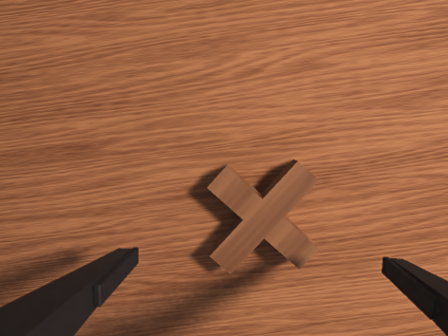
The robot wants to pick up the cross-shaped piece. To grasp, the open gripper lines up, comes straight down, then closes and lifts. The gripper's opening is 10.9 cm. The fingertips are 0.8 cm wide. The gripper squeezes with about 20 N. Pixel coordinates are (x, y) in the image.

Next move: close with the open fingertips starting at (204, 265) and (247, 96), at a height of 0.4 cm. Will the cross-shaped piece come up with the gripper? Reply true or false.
false
